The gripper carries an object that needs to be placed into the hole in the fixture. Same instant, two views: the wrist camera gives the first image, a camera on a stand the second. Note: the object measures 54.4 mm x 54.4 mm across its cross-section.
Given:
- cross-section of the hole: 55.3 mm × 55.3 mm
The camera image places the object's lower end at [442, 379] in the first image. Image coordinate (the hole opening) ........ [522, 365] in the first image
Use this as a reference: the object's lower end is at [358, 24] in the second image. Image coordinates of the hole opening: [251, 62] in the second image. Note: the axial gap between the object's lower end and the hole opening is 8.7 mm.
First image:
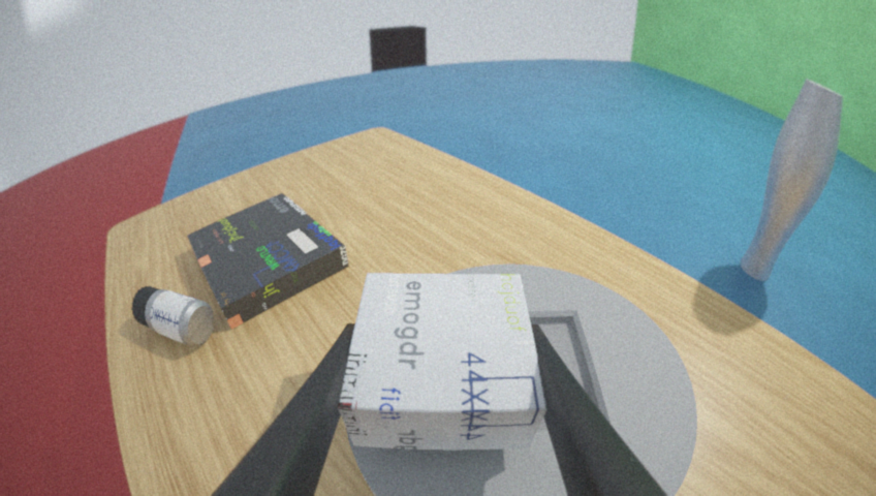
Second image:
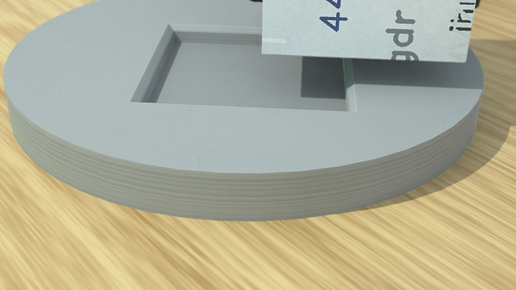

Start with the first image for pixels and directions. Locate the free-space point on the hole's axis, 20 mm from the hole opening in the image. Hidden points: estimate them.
[531, 332]
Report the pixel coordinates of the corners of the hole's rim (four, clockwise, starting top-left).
[451, 314], [573, 313], [605, 421], [452, 430]
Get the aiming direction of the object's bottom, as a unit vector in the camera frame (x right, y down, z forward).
[0.00, 0.80, 0.60]
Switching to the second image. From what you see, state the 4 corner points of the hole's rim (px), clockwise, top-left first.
[173, 25], [343, 32], [349, 108], [139, 98]
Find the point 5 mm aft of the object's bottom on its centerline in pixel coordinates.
[359, 7]
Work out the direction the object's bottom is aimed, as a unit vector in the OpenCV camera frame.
[-0.02, 0.87, 0.50]
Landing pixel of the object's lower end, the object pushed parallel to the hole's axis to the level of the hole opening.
[355, 51]
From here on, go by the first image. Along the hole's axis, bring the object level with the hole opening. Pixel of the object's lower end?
[442, 392]
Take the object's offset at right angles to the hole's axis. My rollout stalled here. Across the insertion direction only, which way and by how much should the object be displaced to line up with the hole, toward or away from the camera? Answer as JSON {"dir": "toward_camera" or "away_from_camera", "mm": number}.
{"dir": "away_from_camera", "mm": 17.3}
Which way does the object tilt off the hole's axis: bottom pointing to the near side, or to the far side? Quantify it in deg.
0°
